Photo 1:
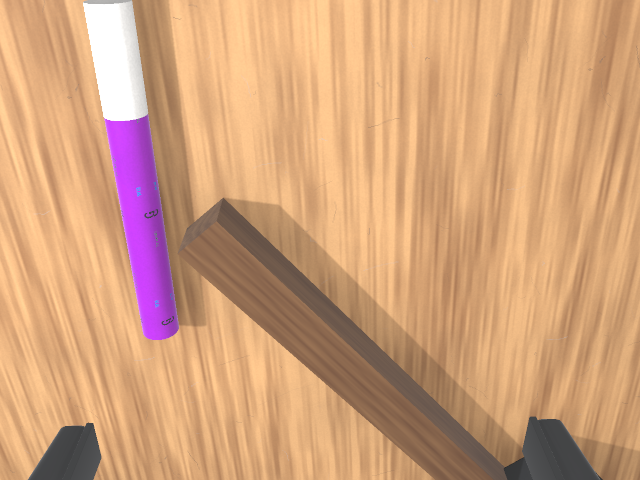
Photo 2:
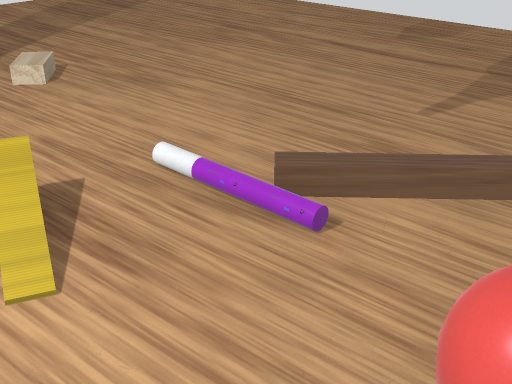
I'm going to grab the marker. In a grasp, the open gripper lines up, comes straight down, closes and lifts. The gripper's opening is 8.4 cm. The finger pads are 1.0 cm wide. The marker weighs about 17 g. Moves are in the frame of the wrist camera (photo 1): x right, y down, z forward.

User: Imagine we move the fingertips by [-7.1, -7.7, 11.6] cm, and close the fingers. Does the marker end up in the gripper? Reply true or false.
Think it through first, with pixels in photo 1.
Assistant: Open fingertips: [22, 141] and [240, 139]
Their height above the table: 0.6 cm
Way in: clear.
The fingers overlap it by 1.0 cm from their tips.
Width at the pads: 1.5 cm
Once gripped, the pads press on it head-on.
Weight: about 17 g
Center of mass: [137, 186], 1.9 cm horizontally from the middle of where it's gripped
The pads can hold that.
Answer: true

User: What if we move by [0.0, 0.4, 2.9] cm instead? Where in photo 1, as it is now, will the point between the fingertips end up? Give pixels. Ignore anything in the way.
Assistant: [314, 415]

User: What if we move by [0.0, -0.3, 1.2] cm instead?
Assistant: [313, 403]

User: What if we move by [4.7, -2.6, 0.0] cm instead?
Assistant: [549, 304]

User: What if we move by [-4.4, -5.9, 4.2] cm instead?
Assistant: [147, 163]

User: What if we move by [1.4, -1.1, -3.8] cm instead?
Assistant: [415, 444]

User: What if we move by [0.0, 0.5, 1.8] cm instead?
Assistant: [313, 432]
